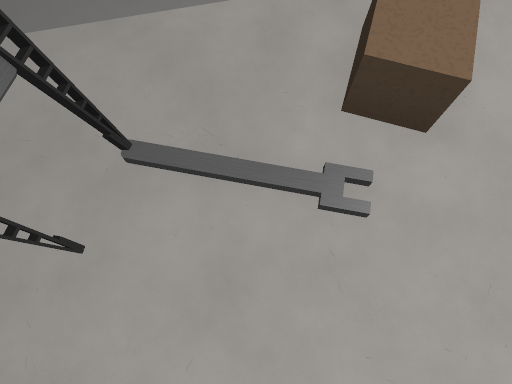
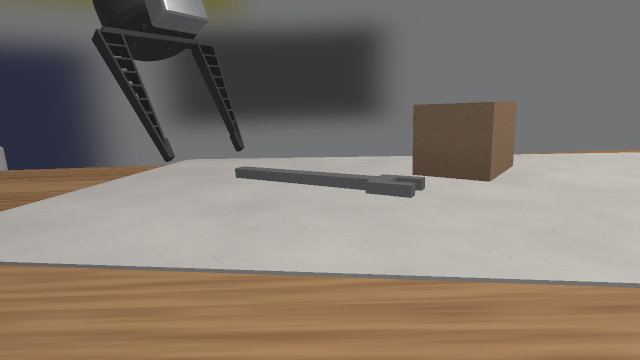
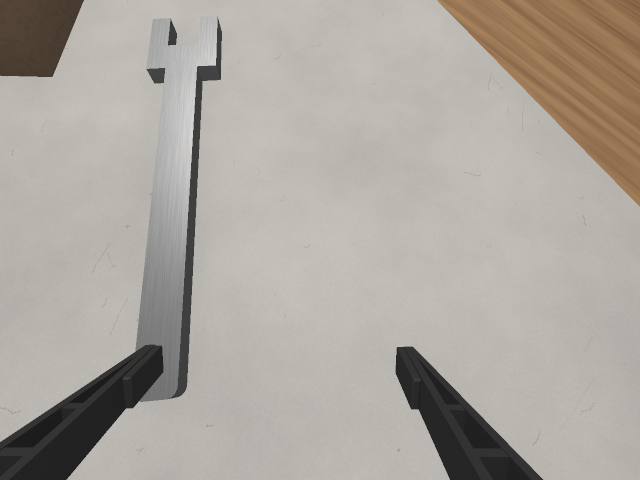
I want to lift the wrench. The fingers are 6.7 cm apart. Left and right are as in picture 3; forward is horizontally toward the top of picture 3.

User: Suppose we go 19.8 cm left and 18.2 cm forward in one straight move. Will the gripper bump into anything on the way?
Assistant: Yes
